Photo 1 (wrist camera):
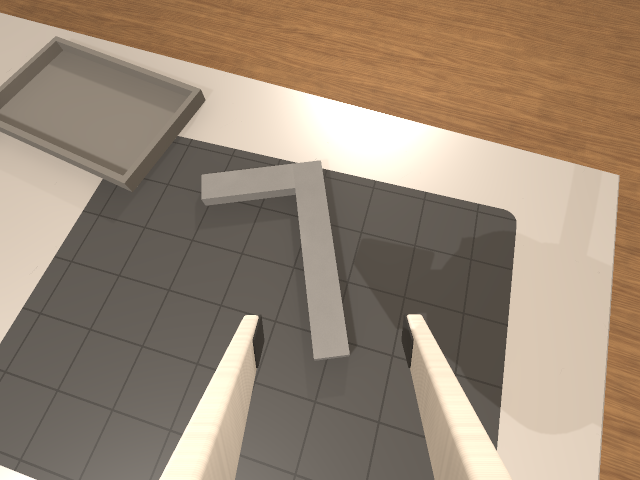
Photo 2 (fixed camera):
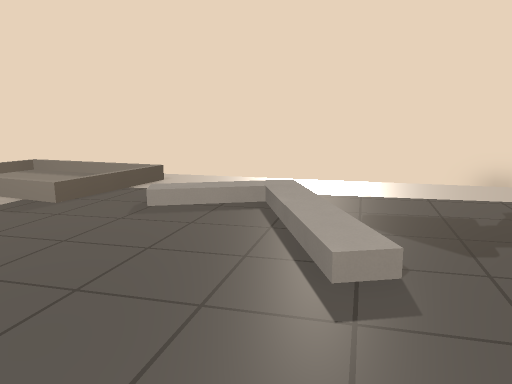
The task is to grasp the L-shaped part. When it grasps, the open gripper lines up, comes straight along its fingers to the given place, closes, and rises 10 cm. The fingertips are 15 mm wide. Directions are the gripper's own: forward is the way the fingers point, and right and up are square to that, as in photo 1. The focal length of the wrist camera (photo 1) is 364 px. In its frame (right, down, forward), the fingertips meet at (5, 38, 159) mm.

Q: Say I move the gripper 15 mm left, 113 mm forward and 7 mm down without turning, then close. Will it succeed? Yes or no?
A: No

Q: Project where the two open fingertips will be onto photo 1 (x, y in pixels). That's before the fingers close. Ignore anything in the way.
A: (268, 234) and (352, 233)

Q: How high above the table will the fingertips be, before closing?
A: 24 mm
